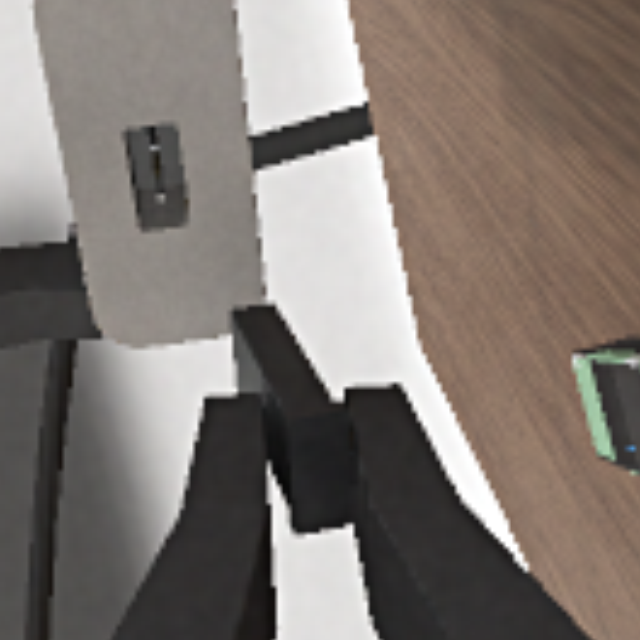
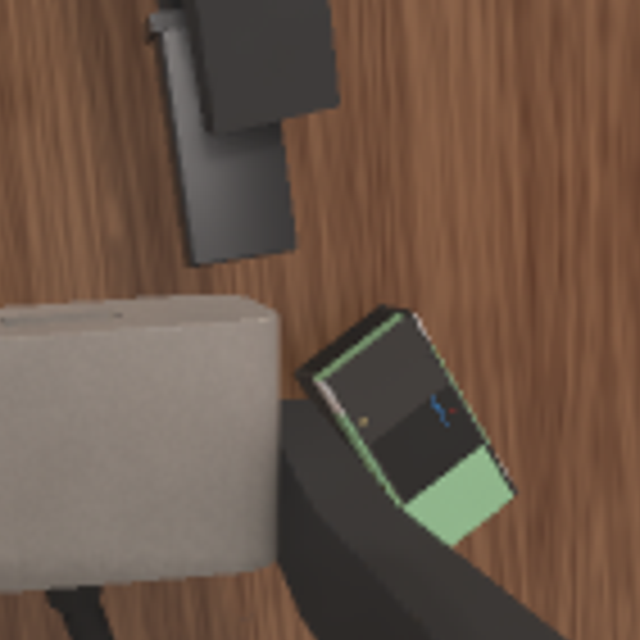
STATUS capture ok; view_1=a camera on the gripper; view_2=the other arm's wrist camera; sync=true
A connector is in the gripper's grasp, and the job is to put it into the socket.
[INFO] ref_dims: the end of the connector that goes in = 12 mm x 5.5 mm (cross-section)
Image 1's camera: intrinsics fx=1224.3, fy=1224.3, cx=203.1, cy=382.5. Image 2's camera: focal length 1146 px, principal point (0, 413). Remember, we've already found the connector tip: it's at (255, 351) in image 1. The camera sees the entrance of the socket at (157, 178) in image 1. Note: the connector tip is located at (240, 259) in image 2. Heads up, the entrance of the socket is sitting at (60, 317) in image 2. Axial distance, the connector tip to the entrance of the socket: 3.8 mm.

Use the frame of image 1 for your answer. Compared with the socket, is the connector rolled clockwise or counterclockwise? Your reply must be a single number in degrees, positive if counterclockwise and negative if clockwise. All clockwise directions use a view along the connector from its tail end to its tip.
-2.5
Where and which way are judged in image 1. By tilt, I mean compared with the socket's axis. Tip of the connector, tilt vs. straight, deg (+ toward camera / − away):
-5.2°
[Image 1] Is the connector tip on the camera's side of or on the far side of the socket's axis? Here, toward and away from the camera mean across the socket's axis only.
Far side
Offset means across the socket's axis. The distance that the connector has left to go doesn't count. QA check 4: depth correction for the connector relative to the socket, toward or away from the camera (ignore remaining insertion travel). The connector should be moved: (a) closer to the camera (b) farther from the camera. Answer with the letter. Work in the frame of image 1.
a
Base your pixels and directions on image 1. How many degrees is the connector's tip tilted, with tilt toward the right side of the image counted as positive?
-7.9°
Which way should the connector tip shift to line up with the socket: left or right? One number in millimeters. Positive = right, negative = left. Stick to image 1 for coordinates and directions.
-8.1
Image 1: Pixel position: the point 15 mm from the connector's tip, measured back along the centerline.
(288, 412)
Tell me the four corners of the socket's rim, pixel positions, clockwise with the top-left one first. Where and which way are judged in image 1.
(122, 129), (176, 122), (191, 225), (139, 232)
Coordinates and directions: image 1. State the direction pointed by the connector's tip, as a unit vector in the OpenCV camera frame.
[-0.19, -0.46, 0.87]
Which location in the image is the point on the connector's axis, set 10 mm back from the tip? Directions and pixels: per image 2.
(228, 170)
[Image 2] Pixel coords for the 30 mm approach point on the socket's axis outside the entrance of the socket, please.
(46, 17)
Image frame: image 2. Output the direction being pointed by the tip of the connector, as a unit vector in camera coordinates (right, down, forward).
[0.16, 0.98, 0.10]
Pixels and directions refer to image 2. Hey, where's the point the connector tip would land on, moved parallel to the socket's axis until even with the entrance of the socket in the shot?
(240, 293)
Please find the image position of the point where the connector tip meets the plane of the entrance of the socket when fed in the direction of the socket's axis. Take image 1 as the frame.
(252, 333)
